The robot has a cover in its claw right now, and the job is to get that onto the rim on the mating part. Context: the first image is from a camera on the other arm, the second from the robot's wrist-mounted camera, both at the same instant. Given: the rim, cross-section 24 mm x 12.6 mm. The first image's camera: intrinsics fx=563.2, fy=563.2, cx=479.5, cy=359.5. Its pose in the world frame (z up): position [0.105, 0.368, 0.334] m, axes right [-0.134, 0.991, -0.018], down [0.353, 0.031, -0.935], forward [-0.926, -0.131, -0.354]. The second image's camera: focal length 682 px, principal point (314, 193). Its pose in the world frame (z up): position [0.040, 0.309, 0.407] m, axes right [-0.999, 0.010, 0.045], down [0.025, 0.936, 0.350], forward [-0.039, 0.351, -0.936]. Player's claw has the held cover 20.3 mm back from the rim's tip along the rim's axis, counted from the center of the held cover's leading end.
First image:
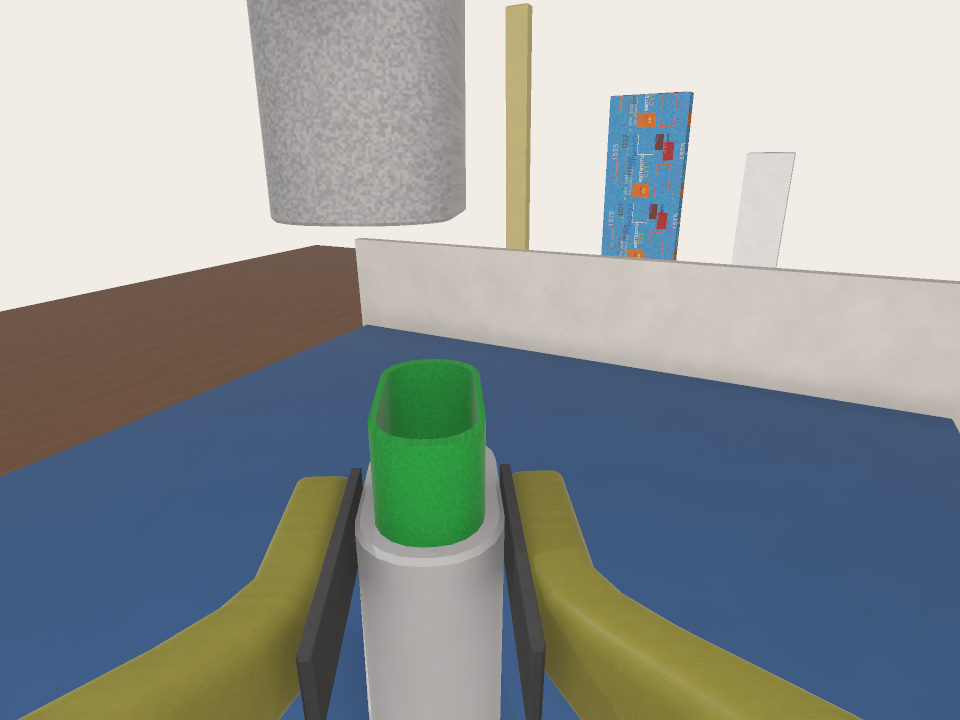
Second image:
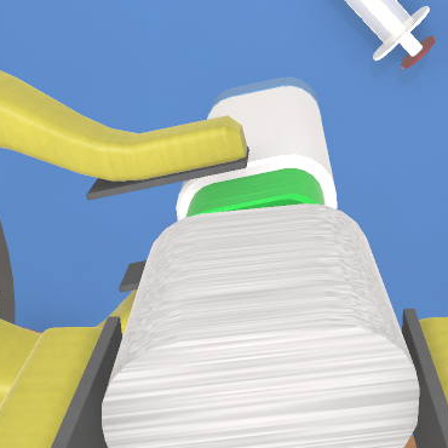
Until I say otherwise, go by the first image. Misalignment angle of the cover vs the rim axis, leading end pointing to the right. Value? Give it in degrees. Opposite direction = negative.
0
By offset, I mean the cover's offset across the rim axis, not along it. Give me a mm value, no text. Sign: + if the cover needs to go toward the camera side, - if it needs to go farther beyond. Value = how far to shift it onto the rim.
3.0
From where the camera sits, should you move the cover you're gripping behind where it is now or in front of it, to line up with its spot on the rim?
In front
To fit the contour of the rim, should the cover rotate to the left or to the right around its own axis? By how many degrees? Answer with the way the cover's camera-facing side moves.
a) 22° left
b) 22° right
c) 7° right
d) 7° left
c
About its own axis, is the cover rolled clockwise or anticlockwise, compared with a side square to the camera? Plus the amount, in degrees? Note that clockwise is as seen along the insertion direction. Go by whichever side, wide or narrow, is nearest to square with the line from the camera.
clockwise, 14°
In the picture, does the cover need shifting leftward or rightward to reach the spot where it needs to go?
It needs shifting rightward.
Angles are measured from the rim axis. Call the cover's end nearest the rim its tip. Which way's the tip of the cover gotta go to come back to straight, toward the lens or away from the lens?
Away
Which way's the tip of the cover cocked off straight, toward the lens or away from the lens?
Toward
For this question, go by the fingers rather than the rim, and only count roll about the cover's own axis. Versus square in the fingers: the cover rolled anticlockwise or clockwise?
anticlockwise
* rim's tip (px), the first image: (428, 395)
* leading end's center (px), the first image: (380, 214)
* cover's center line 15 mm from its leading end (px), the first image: (372, 59)
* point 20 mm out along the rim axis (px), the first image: (423, 220)
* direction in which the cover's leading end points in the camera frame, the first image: [0.00, 0.95, 0.32]
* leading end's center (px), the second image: (260, 269)
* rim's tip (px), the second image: (254, 238)
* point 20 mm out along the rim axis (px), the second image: (249, 302)
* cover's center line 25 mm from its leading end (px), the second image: (263, 391)
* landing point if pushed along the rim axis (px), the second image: (263, 208)
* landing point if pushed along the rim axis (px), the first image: (390, 387)
